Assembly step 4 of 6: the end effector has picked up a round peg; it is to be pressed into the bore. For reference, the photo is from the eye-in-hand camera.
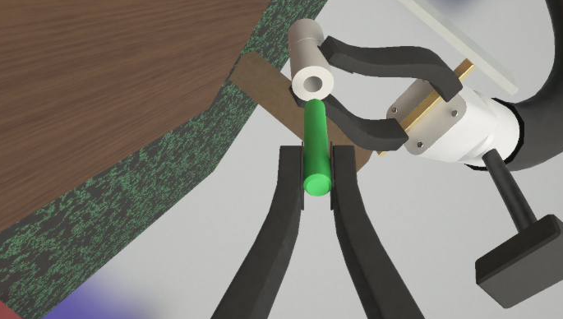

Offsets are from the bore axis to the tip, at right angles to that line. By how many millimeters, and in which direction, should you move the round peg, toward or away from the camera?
4 mm away from the camera

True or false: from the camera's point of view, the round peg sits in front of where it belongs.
True

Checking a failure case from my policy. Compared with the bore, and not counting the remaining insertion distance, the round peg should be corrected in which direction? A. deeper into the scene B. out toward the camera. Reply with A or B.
A

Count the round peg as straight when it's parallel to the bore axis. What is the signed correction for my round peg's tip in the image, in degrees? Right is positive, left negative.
-2.7°

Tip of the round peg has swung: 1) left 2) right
2

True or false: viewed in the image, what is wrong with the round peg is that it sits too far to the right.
False

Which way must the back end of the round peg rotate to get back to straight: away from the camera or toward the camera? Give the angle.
Away from the camera, 11.7°

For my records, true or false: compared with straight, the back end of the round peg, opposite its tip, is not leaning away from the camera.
True

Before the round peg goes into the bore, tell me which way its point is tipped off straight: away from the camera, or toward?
Away
